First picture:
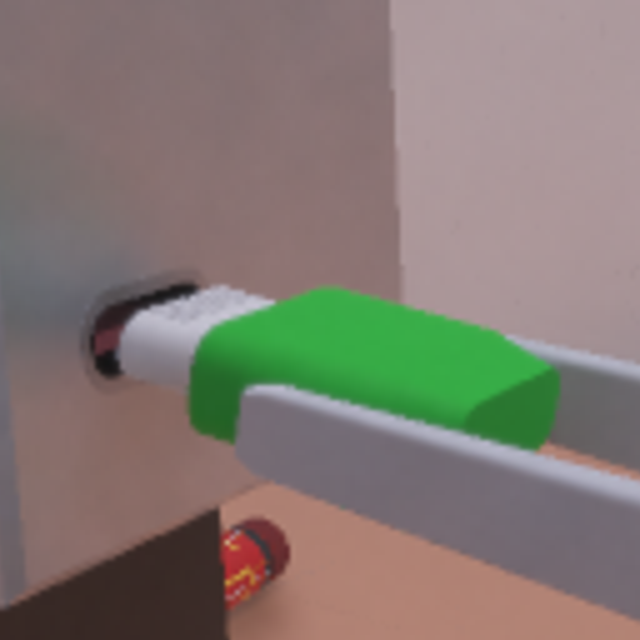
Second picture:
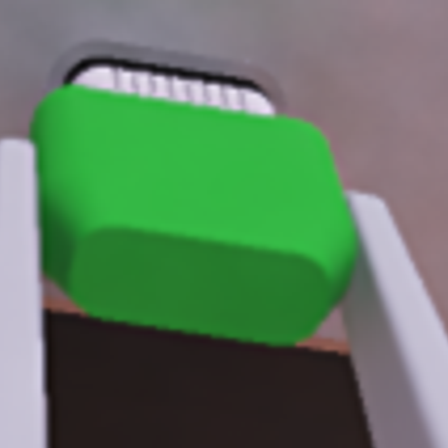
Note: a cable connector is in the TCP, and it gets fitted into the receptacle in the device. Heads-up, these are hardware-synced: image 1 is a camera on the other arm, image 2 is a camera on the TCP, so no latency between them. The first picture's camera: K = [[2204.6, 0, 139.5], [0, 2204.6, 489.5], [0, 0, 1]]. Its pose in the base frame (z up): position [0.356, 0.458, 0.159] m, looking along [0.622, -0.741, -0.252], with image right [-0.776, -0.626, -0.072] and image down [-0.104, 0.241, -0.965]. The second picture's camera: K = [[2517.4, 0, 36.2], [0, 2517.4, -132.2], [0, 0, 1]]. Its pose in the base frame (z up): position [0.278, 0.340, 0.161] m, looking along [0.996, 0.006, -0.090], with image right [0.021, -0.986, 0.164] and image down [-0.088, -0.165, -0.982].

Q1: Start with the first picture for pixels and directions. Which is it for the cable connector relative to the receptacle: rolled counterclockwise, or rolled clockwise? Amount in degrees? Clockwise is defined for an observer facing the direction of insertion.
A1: 0.0°
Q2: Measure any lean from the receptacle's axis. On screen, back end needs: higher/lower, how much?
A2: Higher, 11.3°
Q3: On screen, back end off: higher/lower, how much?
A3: Lower, 11.3°
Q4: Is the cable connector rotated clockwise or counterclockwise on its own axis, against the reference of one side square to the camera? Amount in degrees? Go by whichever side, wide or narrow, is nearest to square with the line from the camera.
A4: counterclockwise, 19.8°
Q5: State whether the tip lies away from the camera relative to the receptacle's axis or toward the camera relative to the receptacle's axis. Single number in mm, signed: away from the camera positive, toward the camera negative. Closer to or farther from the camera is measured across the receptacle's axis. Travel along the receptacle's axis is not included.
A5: 0.1
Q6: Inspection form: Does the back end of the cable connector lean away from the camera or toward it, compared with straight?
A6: The back end leans 1.9° away from the camera.
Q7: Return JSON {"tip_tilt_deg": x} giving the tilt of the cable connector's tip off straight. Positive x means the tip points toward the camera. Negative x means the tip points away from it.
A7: {"tip_tilt_deg": 1.9}
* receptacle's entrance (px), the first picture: [149, 329]
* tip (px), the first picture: [174, 330]
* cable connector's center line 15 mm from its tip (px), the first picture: [342, 379]
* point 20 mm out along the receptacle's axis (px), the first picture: [378, 341]
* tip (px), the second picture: [170, 109]
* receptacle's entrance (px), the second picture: [166, 103]
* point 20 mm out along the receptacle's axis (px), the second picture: [199, 162]
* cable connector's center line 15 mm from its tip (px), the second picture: [184, 195]
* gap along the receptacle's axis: 2.2 mm
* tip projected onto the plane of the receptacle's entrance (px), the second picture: [167, 104]
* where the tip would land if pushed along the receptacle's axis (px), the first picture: [150, 329]
